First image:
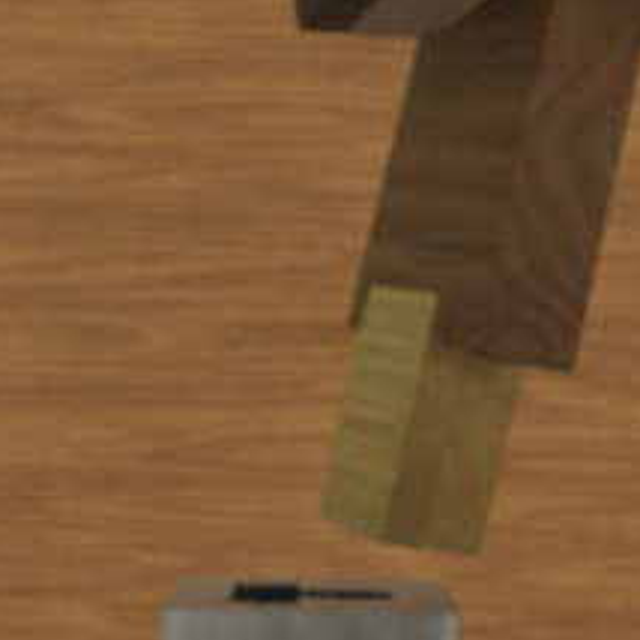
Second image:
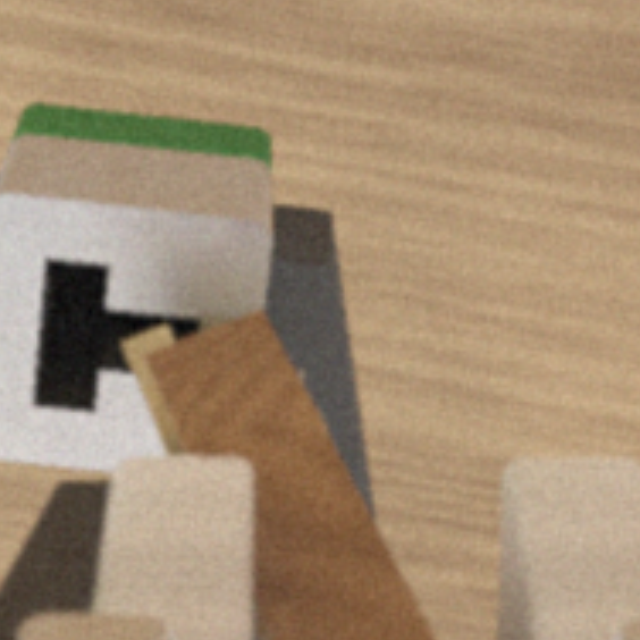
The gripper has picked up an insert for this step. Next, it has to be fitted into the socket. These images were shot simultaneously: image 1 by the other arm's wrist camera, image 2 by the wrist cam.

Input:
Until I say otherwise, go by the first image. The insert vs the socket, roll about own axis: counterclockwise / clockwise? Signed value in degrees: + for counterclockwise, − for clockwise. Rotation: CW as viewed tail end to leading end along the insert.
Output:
25
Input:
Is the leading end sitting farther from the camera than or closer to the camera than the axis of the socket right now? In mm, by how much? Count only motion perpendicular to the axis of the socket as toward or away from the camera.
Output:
0.1 mm closer
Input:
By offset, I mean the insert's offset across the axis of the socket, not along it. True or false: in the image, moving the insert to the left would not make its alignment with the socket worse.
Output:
True
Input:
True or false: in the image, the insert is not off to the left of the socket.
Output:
True
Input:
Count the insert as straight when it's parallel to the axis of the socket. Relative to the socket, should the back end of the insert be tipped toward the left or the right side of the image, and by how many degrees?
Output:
Toward the left side, 12 degrees
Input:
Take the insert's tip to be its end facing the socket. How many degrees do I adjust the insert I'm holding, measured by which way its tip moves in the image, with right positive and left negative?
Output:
12°
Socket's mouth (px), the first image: (312, 594)
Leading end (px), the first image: (408, 541)
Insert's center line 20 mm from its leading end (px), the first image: (477, 245)
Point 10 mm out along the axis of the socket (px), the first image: (314, 443)
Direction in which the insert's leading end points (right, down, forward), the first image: [-0.23, 0.97, 0.05]
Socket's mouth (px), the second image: (117, 341)
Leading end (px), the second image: (211, 374)
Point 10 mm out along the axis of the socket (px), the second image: (108, 397)
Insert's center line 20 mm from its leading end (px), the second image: (274, 506)
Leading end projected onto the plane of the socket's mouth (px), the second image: (212, 354)
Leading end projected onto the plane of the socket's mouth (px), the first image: (407, 596)
